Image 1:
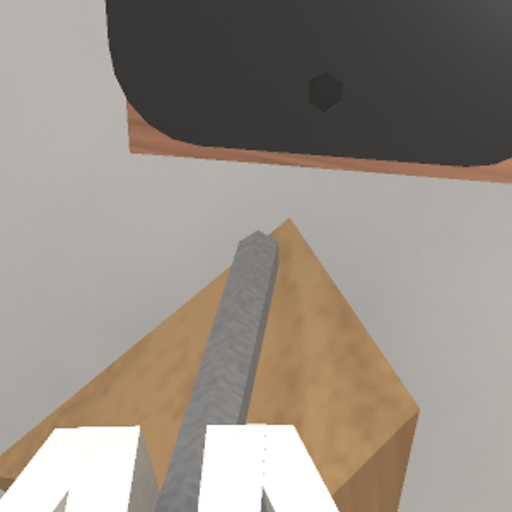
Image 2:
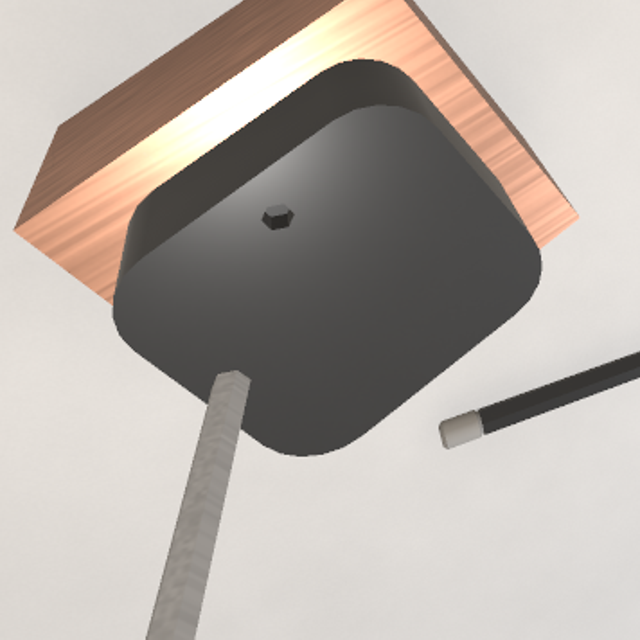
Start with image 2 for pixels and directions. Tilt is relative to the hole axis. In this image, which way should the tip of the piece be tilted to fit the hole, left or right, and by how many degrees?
Left, 9 degrees
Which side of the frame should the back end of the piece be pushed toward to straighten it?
Right
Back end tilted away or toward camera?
away
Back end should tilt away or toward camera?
toward
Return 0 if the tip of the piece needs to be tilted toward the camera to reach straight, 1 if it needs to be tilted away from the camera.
1
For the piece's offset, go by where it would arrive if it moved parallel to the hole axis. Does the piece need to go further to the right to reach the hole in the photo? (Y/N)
Y
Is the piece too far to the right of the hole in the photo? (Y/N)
N
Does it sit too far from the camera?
No.
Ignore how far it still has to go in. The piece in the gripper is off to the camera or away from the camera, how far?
To the camera, 1.9 mm.
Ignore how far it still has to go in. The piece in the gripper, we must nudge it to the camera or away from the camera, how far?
Away from the camera, 1.9 mm.
